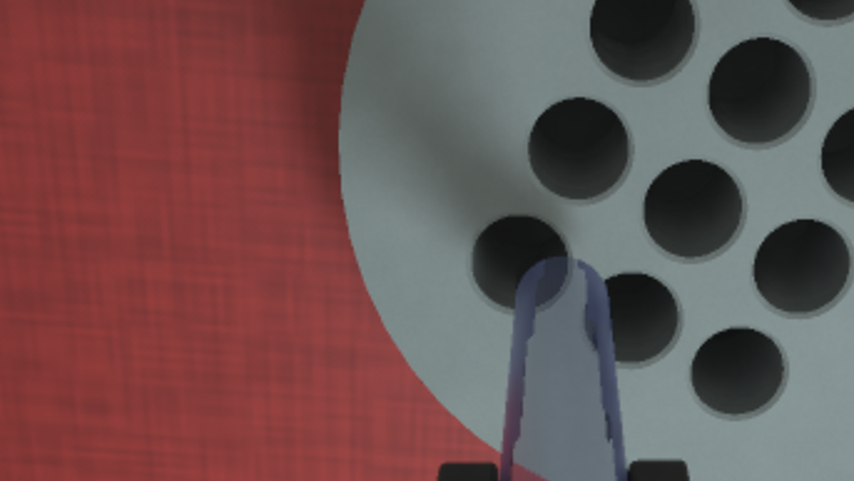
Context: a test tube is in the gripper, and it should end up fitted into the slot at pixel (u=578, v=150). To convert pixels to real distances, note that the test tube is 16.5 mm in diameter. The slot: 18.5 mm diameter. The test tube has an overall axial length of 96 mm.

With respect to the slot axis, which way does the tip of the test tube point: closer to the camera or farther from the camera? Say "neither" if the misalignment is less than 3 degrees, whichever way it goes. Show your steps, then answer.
If it were straight, the test tube would be seen about 19° from end-on
It's seen about 18° from end-on
Its tail end leans 19 - 18 = 1° closer to the camera, so its tip points farther from the camera
Answer: neither
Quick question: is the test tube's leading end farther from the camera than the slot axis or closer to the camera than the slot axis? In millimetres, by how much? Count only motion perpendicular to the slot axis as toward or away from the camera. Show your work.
Tip at (562, 300), slot at (578, 150)
Gap along the axis ≈ 17.8 mm
Pushed straight in, it lands at (561, 269)
Its miss has a component of 118.3 px farther from the camera
Scale that way ≈ 5.33 px/mm
Offset = 118.3 / 5.33 = 22.2 mm
Answer: farther, 22.2 mm
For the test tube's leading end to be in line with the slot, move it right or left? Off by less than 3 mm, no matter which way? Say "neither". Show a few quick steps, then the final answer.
Tip at (562, 300), slot at (578, 150)
Gap along the axis ≈ 17.8 mm
Pushed straight in, it lands at (561, 269)
Its miss has a component of 21.1 px left
Scale that way ≈ 5.38 px/mm
Offset = 21.1 / 5.38 = 3.9 mm
Answer: right
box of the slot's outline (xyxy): [528, 98, 628, 200]
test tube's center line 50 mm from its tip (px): (562, 405)
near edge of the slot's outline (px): (576, 98)
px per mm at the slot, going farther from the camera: 5.6
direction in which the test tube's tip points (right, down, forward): [-0.01, -0.45, 0.89]
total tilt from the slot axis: 1 degree
